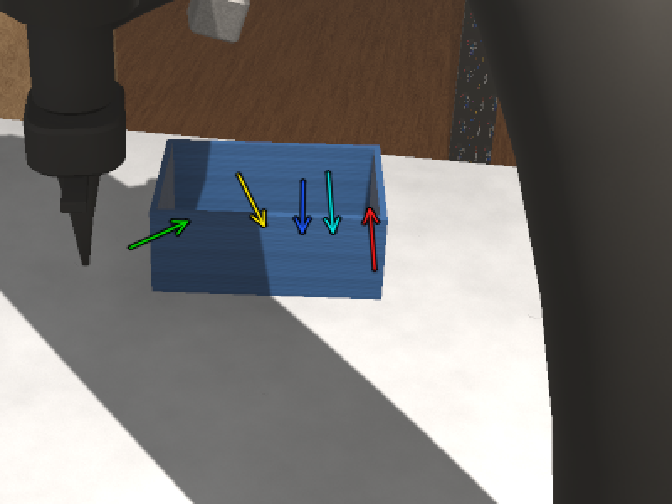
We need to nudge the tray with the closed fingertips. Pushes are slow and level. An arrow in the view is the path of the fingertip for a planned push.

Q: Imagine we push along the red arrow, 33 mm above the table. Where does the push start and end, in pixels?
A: From [374, 269] to [369, 209]

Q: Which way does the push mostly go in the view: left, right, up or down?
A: up

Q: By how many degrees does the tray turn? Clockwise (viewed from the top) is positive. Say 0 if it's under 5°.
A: -29
